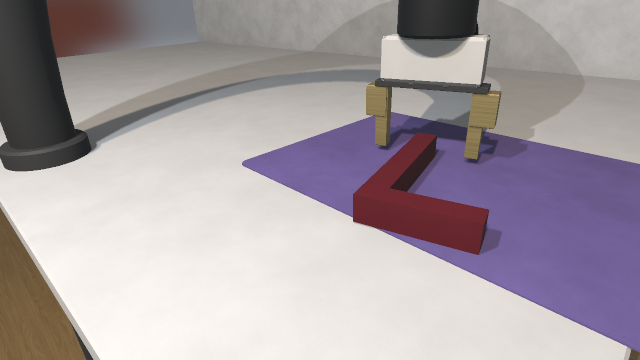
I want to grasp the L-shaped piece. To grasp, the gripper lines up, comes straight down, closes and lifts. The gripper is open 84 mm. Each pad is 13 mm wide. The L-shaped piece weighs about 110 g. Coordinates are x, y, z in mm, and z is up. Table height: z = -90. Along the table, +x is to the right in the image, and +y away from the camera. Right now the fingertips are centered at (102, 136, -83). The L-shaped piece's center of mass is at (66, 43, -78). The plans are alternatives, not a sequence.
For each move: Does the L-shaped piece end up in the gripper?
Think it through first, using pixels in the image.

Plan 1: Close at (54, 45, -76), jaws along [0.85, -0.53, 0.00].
Open fingertips: (352, 172) and (443, 192)
Their height above the table: 14 mm
Way in: clear.
The fingers overlap it by 11 mm from their tips.
Width at the pads: 20 mm
Once gripped, the pads press on it head-on.
Weight: about 110 g
Center of mass: (409, 184), 15 mm horizontally from the middle of where it's gripped
The pads can hold that.
Answer: Yes

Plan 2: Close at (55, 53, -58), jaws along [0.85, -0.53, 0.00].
Open fingertips: (352, 151) and (444, 169)
Their height above the table: 32 mm
Way in: clear.
Between the pads: nothing. They close 7 mm short of it.
Answer: No

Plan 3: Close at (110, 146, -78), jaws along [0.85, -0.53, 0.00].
Open fingertips: (393, 137) and (468, 148)
Their height above the table: 12 mm
Way in: clear.
Between the pads: nothing. They close 3 mm to the side of it.
Answer: No

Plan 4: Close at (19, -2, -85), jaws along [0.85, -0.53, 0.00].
Open fingertips: (314, 207) and (412, 235)
Their height above the table: 5 mm
Way in: a finger hits the L-shaped piece at (418, 208).
Answer: No

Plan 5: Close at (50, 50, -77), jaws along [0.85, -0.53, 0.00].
Open fingertips: (347, 172) and (437, 191)
Their height above the table: 13 mm
Way in: clear.
The fingers overlap it by 12 mm from their tips.
Width at the pads: 20 mm
Once gripped, the pads press on it head-on.
Weight: about 110 g
Center of mass: (409, 184), 15 mm horizontally from the middle of where it's gripped
The pads can hold that.
Answer: Yes

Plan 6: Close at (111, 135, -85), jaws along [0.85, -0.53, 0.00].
Open fingertips: (396, 146) and (472, 159)
Their height above the table: 5 mm
Way in: clear.
The fingers overlap it by 20 mm from their tips.
Width at the pads: 20 mm
Once gripped, the pads press on it head-on.
Weight: about 110 g
Center of mass: (409, 184), 101 mm horizontally from the middle of where it's gripped
The pads can hold that.
Answer: Yes

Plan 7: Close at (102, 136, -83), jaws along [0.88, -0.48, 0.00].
Open fingertips: (387, 144) and (464, 155)
Their height above the table: 7 mm
Way in: clear.
The fingers overlap it by 17 mm from their tips.
Width at the pads: 20 mm
Once gripped, the pads press on it head-on.
Weight: about 110 g
Center of mass: (409, 184), 100 mm horizontally from the middle of where it's gripped
The pads can hold that.
Answer: Yes

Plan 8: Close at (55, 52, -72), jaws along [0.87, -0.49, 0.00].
Open fingertips: (352, 166) and (444, 183)
Their height above the table: 18 mm
Way in: clear.
The fingers overlap it by 7 mm from their tips.
Width at the pads: 20 mm
Once gripped, the pads press on it head-on.
Weight: about 110 g
Center of mass: (409, 184), 16 mm horizontally from the middle of where it's gripped
The pads can hold that.
Answer: Yes
